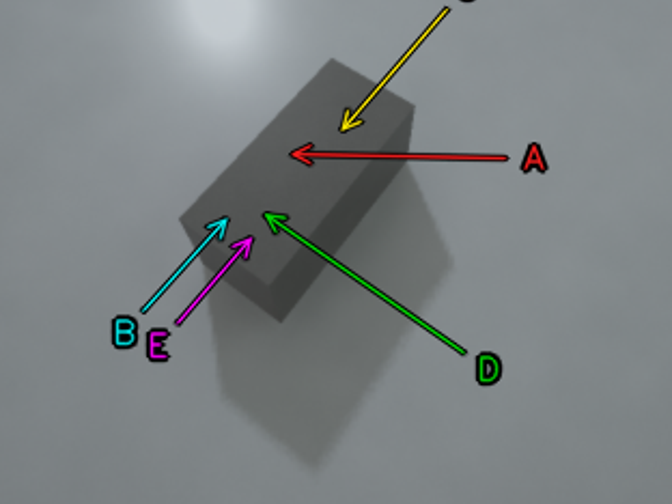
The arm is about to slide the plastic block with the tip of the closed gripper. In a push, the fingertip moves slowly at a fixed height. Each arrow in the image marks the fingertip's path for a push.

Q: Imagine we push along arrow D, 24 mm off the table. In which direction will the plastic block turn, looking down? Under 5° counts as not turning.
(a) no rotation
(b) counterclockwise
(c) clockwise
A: c
